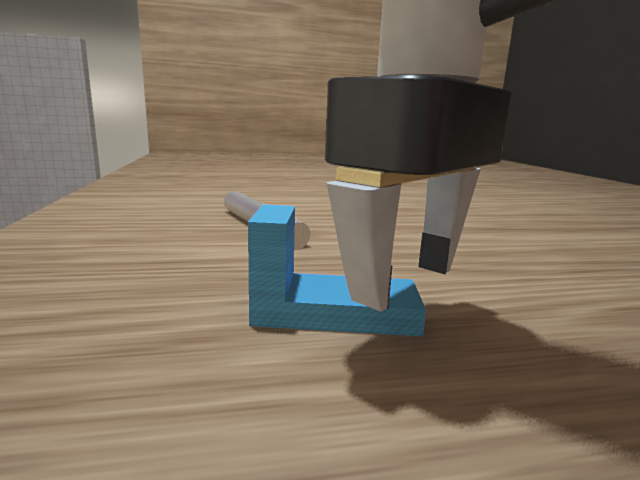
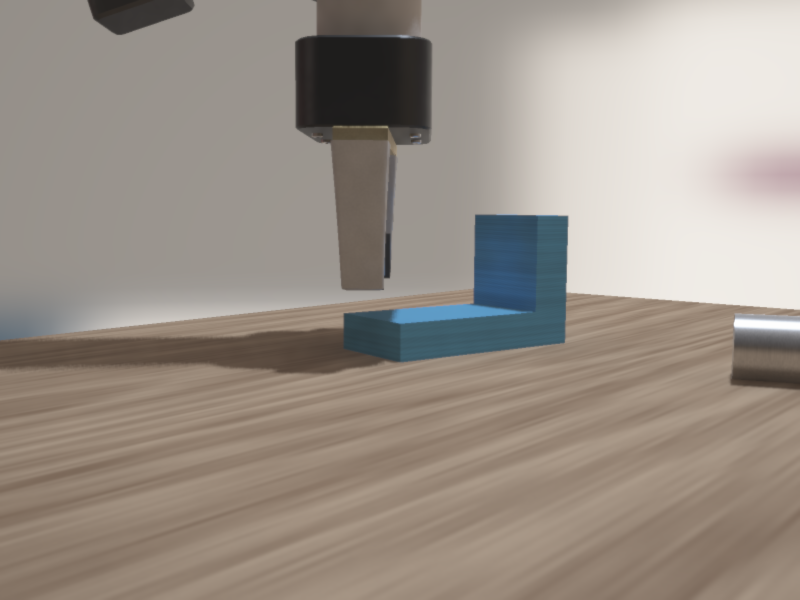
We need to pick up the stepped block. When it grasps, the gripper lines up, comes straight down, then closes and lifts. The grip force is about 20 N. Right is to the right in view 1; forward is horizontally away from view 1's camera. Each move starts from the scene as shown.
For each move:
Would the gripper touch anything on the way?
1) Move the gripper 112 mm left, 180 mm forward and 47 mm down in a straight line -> Yes.
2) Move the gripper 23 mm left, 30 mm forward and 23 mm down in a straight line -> Yes.
